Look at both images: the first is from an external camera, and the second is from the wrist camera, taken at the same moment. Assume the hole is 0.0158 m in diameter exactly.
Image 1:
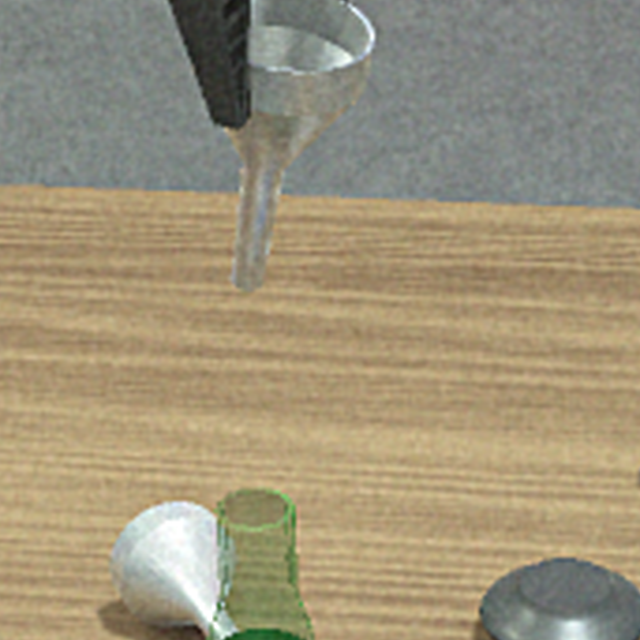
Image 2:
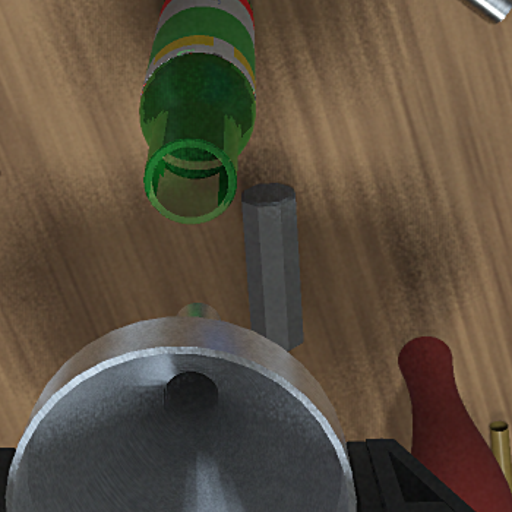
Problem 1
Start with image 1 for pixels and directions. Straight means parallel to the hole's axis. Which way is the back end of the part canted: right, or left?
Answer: It's canted right.

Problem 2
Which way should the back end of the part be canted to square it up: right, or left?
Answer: It should be canted left.
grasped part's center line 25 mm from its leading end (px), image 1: (260, 186)
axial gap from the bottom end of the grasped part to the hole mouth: 63.6 mm
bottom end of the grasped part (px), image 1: (246, 281)
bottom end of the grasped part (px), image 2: (197, 325)
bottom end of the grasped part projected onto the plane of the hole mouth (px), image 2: (208, 171)
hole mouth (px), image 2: (190, 182)
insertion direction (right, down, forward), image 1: [0.03, 0.76, 0.64]
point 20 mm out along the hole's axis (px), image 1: (252, 437)

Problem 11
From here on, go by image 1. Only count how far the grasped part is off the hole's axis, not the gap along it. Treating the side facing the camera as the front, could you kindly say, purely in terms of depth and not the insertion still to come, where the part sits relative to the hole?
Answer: In front of it

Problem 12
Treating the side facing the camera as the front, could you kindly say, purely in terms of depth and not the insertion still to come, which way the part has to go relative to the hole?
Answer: Toward the back
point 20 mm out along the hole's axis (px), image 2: (186, 223)

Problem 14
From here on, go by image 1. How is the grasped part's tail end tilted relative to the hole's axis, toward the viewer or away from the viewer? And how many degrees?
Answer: 6° toward

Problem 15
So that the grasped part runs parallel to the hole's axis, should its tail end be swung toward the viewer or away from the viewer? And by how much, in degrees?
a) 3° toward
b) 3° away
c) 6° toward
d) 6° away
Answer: d
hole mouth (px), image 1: (255, 507)
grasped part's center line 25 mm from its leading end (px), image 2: (192, 382)
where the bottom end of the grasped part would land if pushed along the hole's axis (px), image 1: (257, 517)

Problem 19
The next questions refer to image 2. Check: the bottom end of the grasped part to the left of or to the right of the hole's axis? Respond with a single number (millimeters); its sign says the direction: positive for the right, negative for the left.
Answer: 3.6

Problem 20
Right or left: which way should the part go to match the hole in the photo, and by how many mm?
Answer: Left, 3.6 mm
